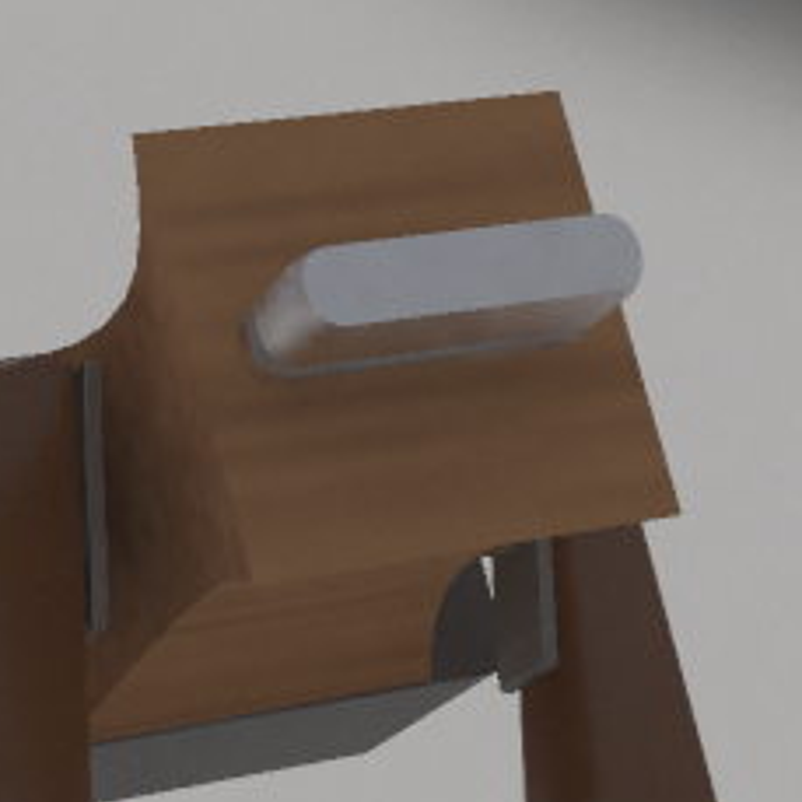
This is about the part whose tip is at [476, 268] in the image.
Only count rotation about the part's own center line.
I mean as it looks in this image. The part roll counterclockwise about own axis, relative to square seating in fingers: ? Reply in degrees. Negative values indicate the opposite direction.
14
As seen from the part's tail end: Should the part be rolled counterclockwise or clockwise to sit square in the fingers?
counterclockwise
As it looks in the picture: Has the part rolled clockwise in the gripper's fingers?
no
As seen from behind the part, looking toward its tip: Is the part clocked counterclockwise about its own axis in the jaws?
no
